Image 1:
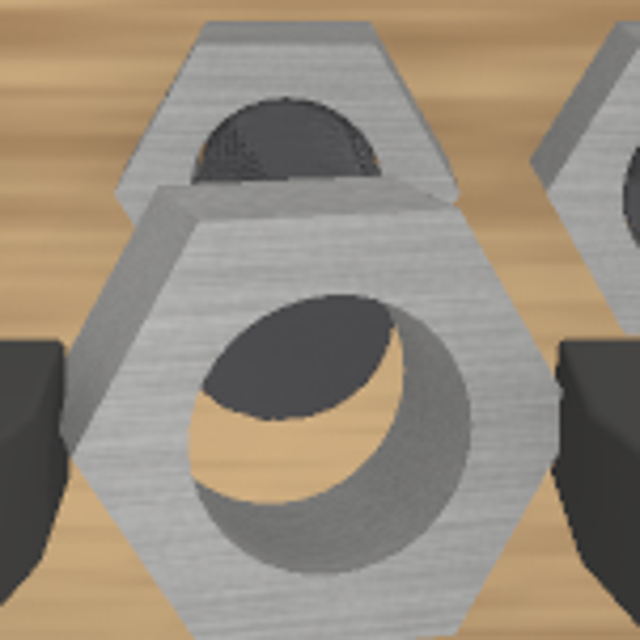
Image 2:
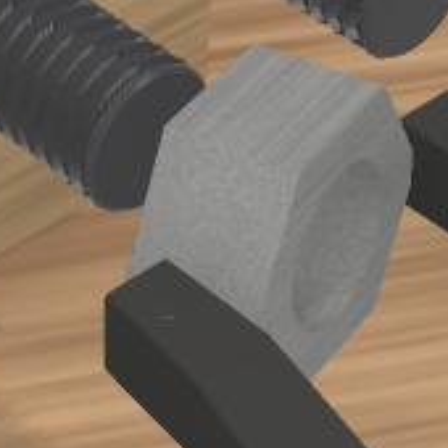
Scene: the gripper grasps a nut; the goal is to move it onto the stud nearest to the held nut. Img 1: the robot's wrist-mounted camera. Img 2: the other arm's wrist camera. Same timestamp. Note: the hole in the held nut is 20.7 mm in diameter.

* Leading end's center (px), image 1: [278, 379]
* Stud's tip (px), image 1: [280, 315]
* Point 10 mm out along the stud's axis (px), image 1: [278, 352]
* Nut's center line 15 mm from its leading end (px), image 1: [325, 429]
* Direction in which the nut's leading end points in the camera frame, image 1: [-0.24, -0.23, 0.94]
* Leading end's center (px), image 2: [210, 198]
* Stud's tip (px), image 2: [152, 141]
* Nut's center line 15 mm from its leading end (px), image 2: [323, 240]
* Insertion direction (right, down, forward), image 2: [-0.67, -0.54, 0.50]
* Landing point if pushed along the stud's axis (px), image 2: [151, 157]
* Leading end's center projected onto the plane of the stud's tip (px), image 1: [280, 341]
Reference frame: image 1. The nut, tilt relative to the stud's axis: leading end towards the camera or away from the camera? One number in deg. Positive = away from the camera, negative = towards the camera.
5.1
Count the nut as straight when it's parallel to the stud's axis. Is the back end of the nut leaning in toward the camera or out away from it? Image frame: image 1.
toward
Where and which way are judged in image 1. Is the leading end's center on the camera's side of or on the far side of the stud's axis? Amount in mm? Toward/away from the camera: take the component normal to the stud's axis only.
Far side, 2.3 mm
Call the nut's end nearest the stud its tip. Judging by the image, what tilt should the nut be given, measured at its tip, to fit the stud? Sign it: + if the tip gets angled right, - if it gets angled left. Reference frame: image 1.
13.8°
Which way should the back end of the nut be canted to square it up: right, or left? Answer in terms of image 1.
It should be canted left.
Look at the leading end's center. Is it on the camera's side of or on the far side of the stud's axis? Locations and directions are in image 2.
Far side
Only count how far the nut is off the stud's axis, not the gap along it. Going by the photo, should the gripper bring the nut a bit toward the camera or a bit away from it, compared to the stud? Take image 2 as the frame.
A bit toward the camera, 1.7 mm.
